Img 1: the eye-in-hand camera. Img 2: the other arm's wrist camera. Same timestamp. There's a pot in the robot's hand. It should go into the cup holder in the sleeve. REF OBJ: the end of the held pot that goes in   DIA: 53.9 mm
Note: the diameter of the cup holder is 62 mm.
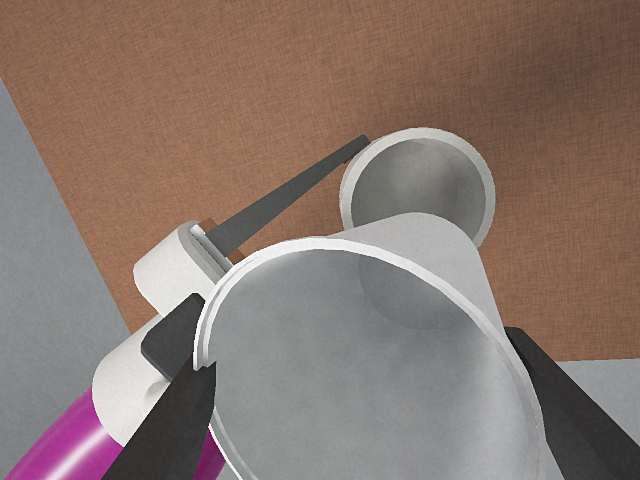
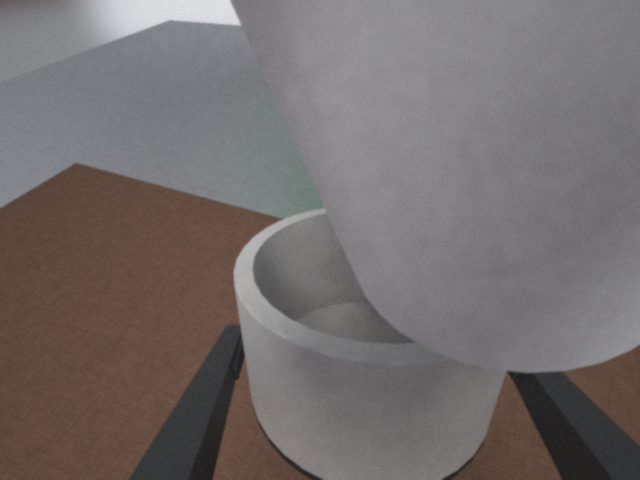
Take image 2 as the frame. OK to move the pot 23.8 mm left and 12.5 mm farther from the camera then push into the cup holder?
Not yet. Tilt the pot's tail end 8° right and 21° farther from the camera, pivoting on its tip. Then make that move, and slide it straight in.
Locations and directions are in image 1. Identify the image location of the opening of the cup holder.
(417, 207)
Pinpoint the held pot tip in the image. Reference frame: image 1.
(415, 273)
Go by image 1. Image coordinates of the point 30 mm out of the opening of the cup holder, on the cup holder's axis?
(436, 218)
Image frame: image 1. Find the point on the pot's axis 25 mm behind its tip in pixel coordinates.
(404, 293)
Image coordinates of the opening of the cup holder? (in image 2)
(374, 257)
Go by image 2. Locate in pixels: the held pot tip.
(492, 233)
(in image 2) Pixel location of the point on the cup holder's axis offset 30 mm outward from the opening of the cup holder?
(381, 138)
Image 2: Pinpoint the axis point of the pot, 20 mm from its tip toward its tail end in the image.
(502, 141)
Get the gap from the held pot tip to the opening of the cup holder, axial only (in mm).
16.3
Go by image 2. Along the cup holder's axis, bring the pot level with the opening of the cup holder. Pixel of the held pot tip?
(475, 302)
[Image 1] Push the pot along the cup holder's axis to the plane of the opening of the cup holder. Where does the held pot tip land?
(408, 262)
